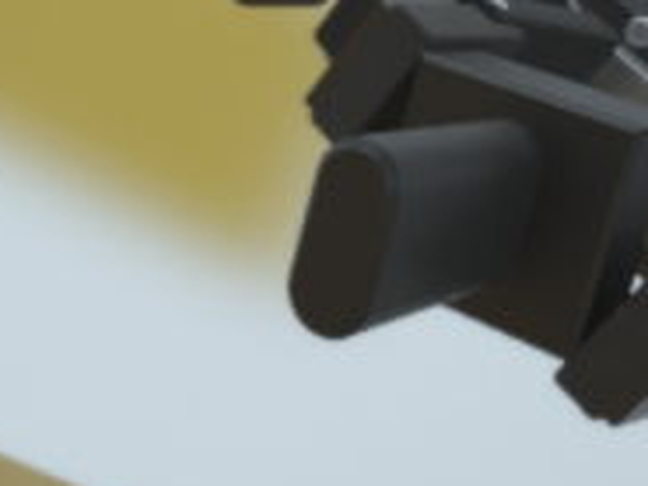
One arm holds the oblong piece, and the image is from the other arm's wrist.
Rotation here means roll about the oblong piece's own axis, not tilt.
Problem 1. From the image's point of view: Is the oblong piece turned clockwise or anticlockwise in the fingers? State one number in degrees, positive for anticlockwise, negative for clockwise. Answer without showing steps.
24
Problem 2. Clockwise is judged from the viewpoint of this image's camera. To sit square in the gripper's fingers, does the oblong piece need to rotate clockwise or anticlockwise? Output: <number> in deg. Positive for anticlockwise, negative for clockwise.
-24
